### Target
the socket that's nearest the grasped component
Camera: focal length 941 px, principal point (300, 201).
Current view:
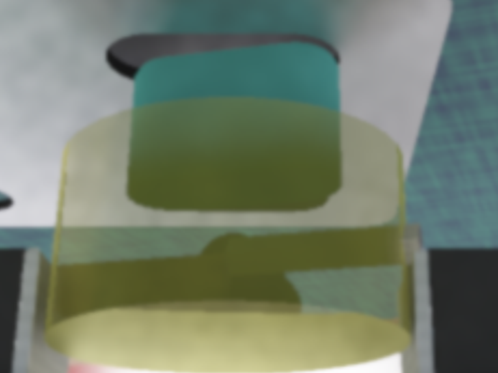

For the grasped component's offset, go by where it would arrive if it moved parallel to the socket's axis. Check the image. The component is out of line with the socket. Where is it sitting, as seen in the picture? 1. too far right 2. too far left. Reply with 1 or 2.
1

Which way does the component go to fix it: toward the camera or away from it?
Toward the camera, 2 mm.

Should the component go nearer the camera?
Yes

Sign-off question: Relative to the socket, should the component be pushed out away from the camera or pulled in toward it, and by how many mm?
In toward the camera, 2 mm

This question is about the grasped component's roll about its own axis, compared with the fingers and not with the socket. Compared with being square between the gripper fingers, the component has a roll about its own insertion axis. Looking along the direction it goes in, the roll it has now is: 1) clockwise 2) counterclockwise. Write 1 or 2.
2

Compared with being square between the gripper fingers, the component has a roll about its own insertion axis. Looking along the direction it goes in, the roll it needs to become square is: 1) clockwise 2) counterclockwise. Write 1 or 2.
1

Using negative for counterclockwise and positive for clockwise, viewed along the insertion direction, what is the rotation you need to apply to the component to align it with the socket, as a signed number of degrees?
+13°
